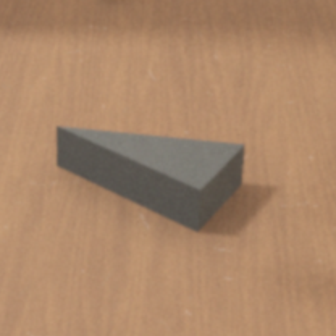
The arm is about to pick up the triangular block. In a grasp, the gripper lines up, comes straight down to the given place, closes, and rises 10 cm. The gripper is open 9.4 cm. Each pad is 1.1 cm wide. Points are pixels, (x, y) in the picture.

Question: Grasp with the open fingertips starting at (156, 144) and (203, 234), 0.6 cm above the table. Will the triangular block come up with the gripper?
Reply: Yes.
